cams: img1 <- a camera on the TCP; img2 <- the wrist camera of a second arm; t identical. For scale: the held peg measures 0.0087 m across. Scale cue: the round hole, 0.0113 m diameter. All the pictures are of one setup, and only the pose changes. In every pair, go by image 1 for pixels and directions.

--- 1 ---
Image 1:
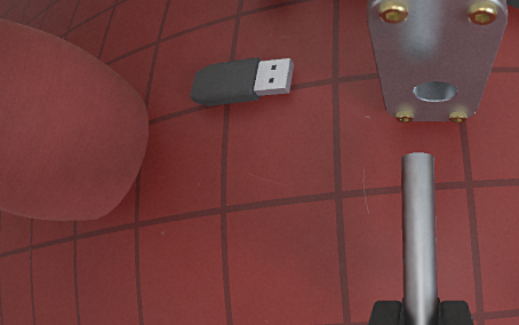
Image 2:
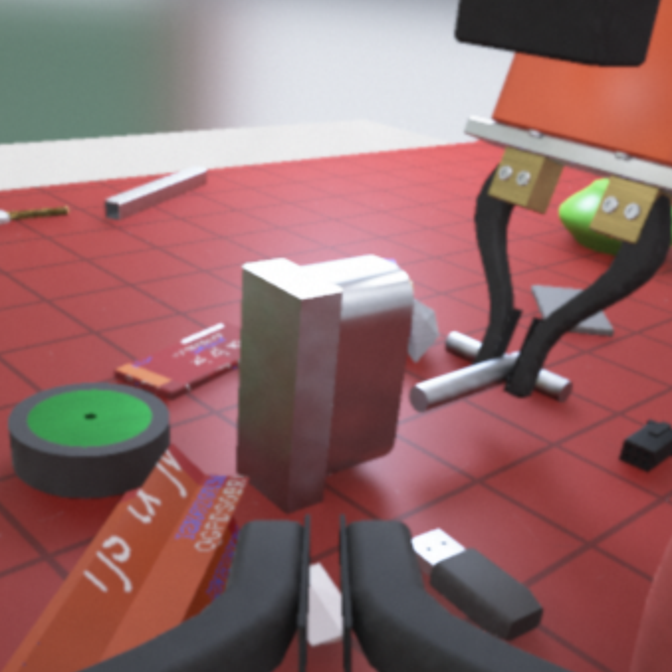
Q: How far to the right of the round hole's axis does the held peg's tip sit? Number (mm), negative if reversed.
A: -4.8

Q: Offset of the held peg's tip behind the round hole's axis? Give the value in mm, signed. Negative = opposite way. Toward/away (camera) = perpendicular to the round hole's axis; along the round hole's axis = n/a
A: 5.9

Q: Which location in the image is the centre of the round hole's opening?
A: (435, 92)

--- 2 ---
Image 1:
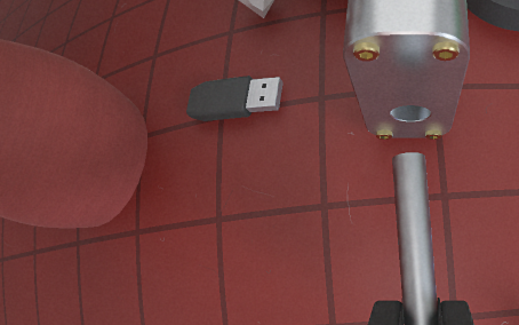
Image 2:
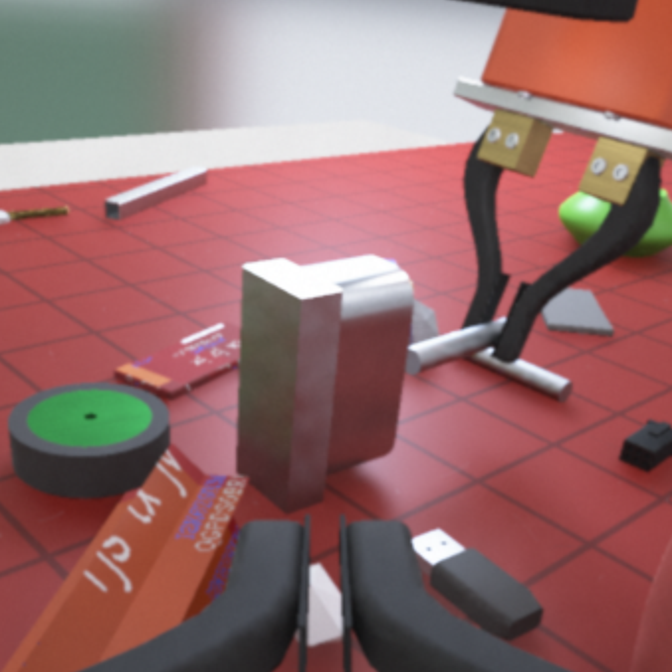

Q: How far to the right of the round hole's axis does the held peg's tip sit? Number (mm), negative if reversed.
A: -0.5

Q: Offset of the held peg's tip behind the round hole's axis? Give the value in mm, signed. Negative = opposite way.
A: -5.8

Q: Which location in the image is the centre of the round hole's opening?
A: (410, 114)

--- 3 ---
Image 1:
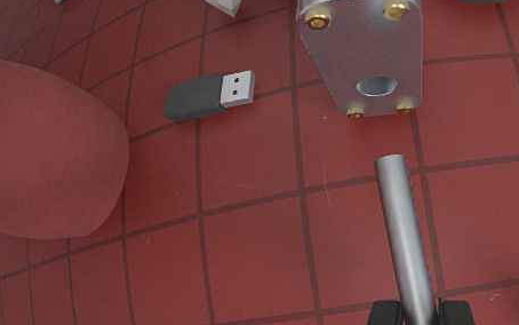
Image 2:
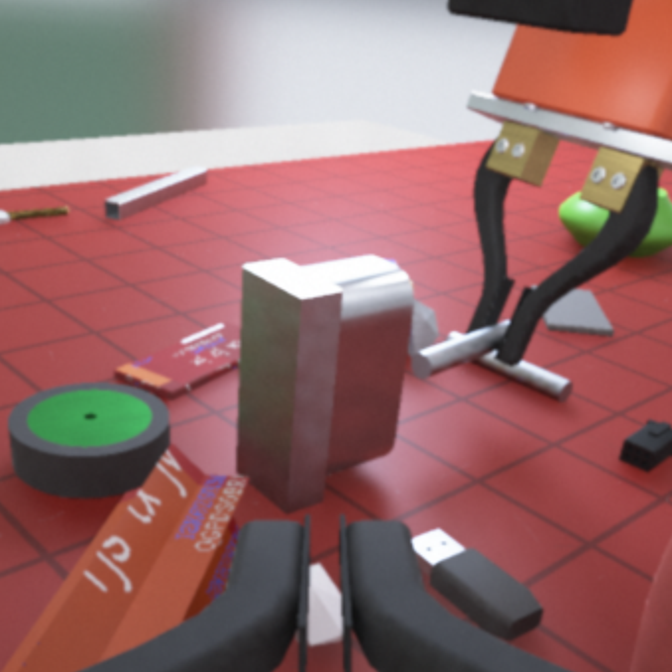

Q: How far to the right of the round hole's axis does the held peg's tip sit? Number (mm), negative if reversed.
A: 2.3

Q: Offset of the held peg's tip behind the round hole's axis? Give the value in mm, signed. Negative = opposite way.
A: -1.5

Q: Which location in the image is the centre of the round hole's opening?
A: (377, 86)

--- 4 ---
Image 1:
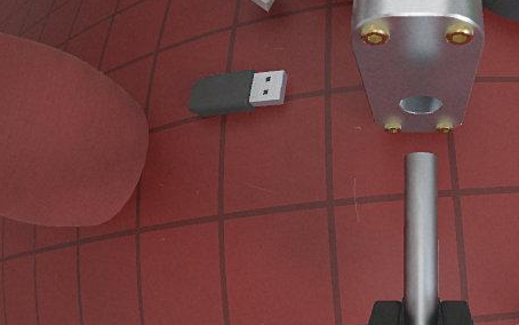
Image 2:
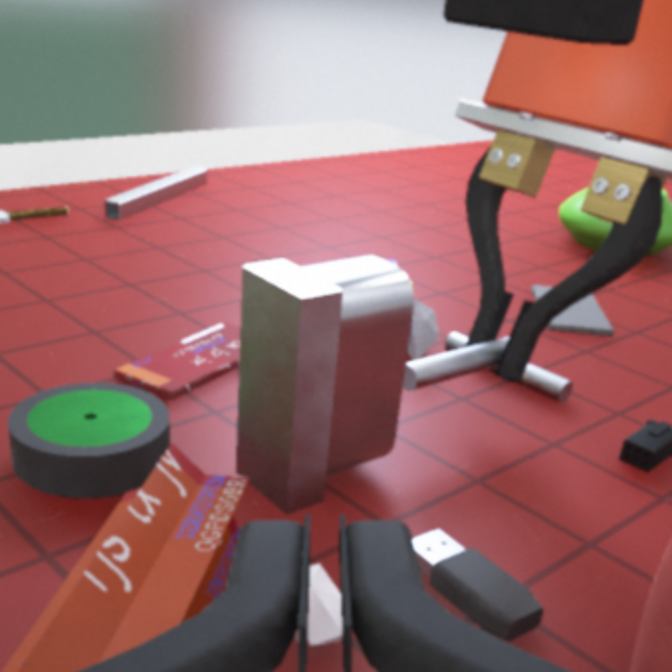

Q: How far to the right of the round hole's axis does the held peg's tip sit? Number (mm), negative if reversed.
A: 0.0

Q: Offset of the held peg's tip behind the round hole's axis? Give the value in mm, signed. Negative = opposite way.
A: 0.0

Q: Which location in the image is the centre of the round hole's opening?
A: (420, 105)
